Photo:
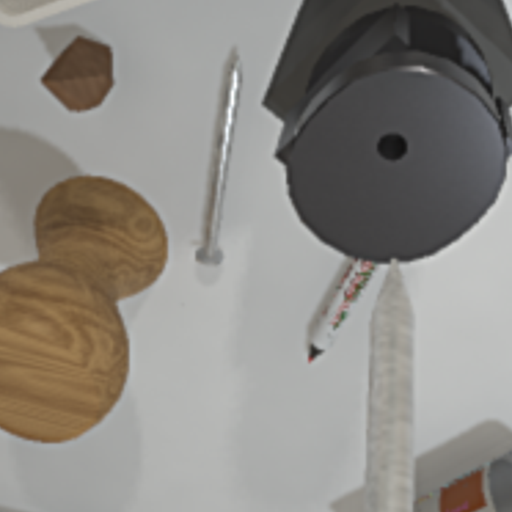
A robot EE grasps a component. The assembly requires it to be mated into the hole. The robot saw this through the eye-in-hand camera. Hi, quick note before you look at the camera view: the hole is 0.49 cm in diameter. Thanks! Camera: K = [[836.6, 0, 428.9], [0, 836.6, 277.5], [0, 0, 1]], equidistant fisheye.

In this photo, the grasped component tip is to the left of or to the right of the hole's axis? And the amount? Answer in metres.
right, 0.0006 m
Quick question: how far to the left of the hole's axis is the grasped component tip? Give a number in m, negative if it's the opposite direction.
-0.0006
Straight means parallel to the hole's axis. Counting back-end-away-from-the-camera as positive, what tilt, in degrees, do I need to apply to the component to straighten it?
-22 degrees
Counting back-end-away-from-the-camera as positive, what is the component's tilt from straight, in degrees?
22 degrees
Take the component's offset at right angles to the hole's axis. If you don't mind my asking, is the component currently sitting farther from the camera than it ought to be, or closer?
closer
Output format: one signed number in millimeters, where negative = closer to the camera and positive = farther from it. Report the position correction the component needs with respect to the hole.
8.0
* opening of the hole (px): (392, 147)
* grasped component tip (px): (394, 260)
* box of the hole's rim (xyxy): [377, 133, 407, 160]
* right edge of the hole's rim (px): (407, 147)
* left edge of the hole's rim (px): (377, 146)
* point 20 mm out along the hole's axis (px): (390, 210)
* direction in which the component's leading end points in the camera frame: [0.00, -0.84, 0.55]
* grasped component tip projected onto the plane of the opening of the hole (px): (397, 100)
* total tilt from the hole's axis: 22°
